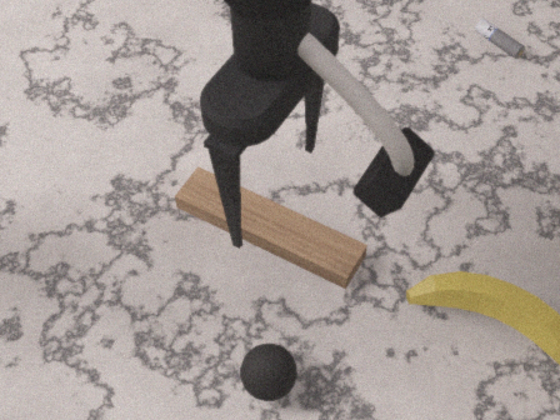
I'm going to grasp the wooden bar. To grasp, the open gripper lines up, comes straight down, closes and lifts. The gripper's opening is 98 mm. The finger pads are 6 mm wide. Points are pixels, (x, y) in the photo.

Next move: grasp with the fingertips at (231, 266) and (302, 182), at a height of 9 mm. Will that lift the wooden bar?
Yes
